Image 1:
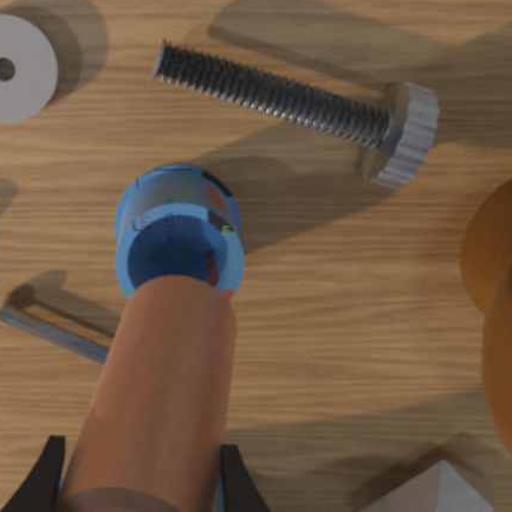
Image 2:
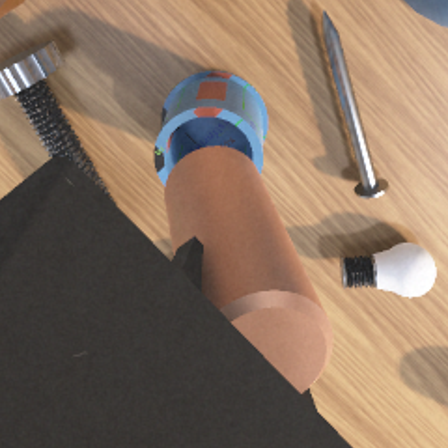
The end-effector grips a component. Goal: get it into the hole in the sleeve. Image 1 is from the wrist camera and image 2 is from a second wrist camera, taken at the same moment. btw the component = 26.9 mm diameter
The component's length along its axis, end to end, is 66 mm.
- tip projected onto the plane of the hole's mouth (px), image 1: [179, 277]
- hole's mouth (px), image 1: [179, 264]
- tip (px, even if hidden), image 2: [212, 187]
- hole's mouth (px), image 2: [208, 158]
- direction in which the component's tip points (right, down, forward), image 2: [-0.19, -0.31, 0.93]
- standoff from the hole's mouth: 2.4 cm
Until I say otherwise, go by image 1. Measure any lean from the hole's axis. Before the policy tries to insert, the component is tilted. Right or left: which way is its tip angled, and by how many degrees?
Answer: Right, 10 degrees
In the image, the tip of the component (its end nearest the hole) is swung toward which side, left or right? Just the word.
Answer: right
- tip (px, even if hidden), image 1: [181, 319]
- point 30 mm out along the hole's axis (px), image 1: [182, 315]
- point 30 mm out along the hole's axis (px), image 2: [200, 205]
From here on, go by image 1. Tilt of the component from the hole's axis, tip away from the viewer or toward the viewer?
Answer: toward
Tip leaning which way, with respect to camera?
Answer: Toward the camera.
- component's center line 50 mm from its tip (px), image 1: [142, 481]
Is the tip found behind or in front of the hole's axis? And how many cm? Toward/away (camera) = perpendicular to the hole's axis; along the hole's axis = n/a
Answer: behind, 0.4 cm
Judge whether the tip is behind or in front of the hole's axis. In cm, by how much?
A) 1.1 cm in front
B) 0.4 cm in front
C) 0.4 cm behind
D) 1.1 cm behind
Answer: C
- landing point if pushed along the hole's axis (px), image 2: [217, 151]
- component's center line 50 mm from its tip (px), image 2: [248, 303]
